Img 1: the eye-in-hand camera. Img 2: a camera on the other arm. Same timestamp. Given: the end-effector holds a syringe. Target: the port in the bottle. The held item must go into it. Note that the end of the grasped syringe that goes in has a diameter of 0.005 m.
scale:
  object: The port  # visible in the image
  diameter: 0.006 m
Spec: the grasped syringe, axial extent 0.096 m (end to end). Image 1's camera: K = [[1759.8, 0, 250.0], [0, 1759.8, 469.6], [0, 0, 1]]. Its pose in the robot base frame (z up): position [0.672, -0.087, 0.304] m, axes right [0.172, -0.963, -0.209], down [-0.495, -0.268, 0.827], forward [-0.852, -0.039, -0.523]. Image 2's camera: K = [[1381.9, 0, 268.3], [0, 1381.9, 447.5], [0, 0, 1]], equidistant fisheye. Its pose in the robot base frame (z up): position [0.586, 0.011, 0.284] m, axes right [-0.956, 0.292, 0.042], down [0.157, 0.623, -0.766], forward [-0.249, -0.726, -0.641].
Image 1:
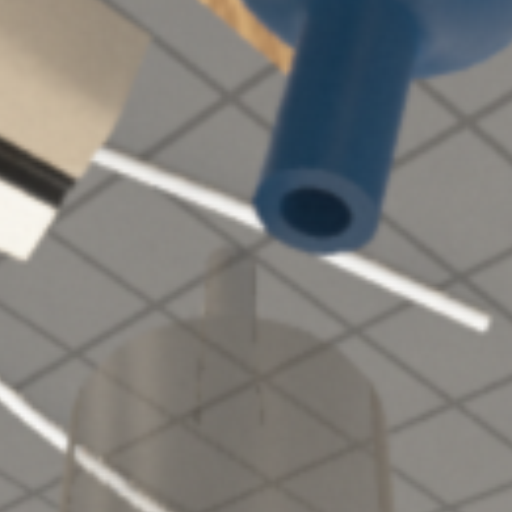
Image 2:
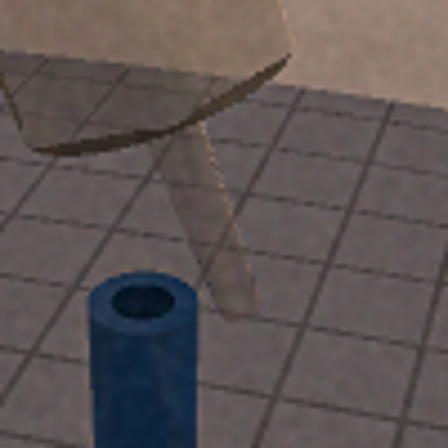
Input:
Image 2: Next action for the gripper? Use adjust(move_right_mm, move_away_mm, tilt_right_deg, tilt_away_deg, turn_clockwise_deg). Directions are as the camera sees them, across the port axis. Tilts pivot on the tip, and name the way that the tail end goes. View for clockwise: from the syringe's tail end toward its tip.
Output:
adjust(-8.9, 3.2, 20, -4, 0)
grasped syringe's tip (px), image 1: [230, 265]
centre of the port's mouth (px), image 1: [315, 213]
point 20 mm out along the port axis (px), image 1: [264, 416]
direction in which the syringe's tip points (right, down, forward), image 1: [0.00, -0.66, 0.75]
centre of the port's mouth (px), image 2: [142, 301]
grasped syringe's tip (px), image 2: [241, 310]
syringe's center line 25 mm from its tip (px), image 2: [146, 59]
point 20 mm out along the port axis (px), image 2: [140, 104]
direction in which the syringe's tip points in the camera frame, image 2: [0.30, 0.76, 0.57]
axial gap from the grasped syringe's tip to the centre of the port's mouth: 1 mm
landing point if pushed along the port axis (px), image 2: [241, 322]
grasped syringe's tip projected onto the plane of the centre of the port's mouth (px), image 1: [234, 253]
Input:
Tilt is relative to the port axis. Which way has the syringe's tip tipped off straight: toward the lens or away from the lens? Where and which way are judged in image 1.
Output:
Away from the lens, by 18.0°.
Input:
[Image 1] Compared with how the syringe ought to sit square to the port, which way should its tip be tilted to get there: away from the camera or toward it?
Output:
Toward it
